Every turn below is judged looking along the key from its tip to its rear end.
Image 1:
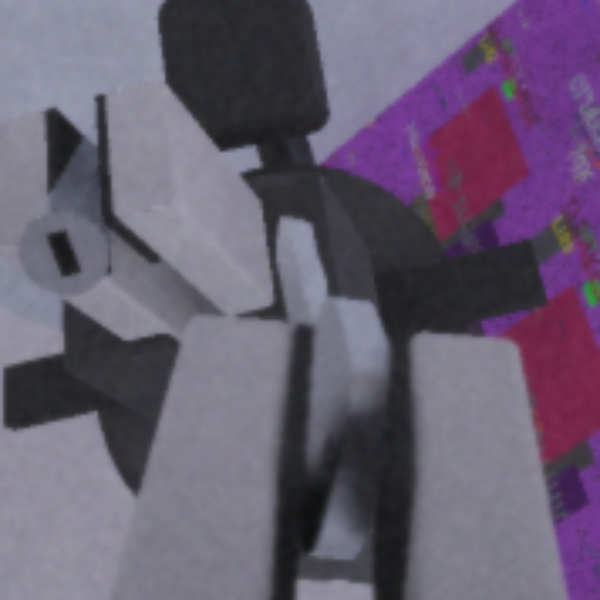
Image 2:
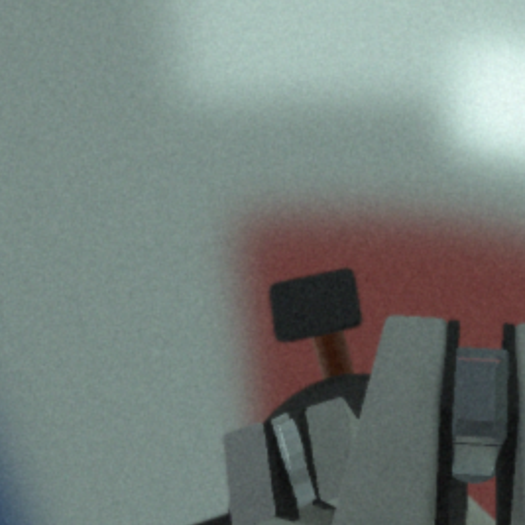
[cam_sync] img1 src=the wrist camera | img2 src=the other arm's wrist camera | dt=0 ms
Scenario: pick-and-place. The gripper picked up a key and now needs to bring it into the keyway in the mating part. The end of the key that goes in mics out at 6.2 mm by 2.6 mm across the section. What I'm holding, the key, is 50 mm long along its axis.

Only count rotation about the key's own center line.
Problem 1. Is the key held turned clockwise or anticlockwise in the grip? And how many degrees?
9° anticlockwise
